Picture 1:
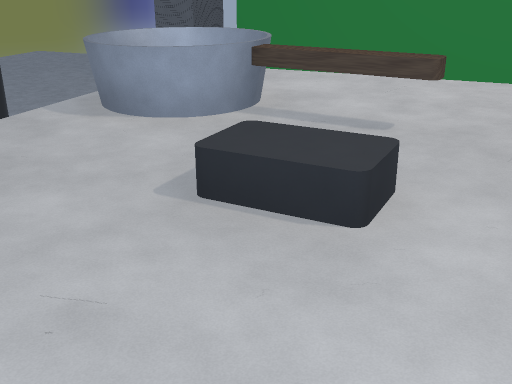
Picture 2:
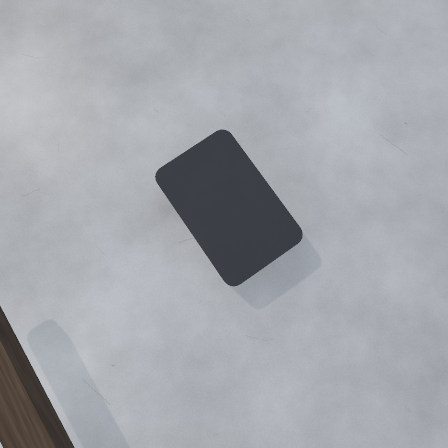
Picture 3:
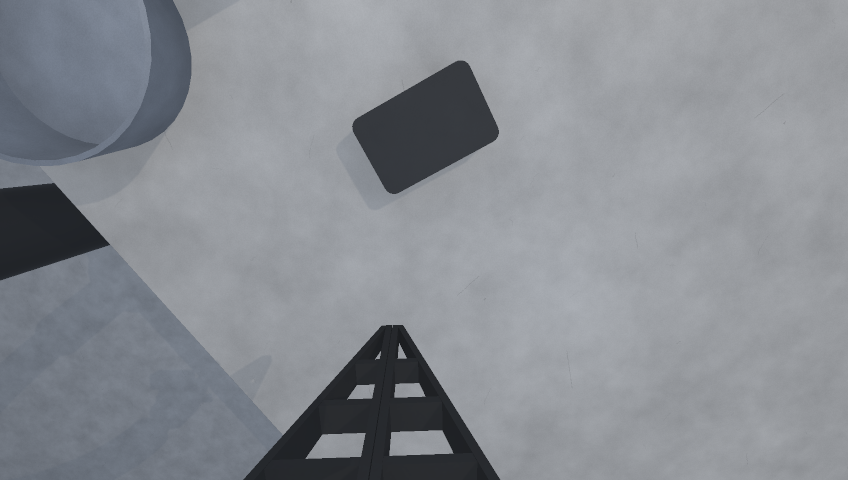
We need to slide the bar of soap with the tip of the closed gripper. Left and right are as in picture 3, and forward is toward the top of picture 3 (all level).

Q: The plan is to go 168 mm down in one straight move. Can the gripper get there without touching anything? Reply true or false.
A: true
